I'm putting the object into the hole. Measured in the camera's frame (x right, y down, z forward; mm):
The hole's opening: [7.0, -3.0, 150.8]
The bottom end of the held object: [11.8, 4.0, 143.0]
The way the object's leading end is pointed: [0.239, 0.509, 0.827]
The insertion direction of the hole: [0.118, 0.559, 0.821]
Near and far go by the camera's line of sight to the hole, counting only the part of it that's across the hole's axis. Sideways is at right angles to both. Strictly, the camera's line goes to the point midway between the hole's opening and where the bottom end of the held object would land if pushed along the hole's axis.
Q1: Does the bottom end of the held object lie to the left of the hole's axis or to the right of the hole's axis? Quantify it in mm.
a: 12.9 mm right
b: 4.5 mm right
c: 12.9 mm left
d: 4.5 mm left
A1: b

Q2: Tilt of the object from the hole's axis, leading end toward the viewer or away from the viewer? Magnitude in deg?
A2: Away, 2°

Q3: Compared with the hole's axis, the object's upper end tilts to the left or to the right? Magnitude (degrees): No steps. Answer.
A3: Left, 7°

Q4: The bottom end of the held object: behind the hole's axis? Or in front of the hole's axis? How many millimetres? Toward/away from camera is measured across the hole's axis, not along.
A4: In front, 10.5 mm
